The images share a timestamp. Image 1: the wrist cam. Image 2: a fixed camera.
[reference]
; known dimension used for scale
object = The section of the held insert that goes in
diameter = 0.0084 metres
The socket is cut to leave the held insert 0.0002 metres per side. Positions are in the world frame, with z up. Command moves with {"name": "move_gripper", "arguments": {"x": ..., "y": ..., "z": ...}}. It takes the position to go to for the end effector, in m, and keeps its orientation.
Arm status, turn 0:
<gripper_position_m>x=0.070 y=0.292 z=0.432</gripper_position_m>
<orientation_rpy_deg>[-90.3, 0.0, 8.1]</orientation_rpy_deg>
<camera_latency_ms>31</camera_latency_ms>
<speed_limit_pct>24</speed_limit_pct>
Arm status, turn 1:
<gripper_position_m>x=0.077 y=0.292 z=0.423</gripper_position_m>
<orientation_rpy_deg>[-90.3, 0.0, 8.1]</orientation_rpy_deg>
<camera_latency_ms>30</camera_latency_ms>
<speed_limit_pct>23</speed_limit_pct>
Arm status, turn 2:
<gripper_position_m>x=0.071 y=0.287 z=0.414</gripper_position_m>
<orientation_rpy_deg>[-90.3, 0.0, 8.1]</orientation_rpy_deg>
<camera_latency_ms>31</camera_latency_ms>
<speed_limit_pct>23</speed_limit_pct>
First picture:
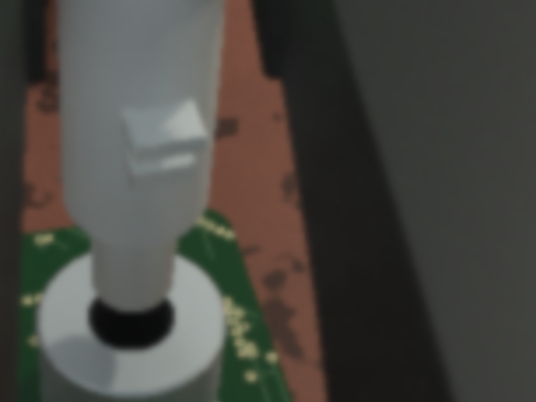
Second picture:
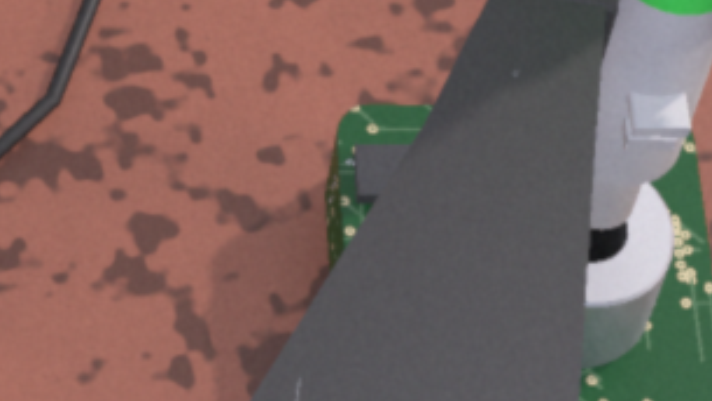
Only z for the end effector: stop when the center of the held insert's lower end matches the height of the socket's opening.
{"name": "move_gripper", "arguments": {"x": 0.071, "y": 0.287, "z": 0.407}}

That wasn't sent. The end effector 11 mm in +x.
{"name": "move_gripper", "arguments": {"x": 0.082, "y": 0.287, "z": 0.414}}

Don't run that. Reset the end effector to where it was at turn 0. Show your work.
Now at x=0.071 y=0.287 z=0.414
Move by x=-0.001 y=0.005 z=0.018
x: 0.071 - 0.001 = 0.070
y: 0.287 + 0.005 = 0.292
z: 0.414 + 0.018 = 0.432
Final answer: {"name": "move_gripper", "arguments": {"x": 0.070, "y": 0.292, "z": 0.432}}
